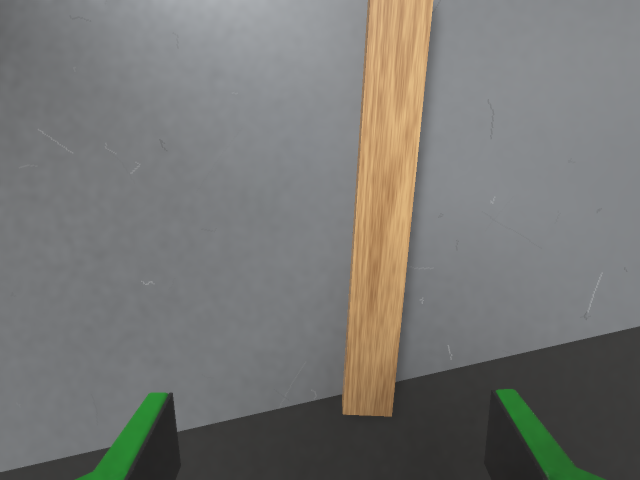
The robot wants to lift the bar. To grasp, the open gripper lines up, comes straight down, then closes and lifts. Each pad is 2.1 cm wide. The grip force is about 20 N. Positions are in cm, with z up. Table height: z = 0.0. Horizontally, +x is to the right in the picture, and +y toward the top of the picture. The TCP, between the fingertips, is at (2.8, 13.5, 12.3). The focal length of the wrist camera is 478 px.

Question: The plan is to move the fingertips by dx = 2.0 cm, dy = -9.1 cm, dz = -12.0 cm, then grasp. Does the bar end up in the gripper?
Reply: No.
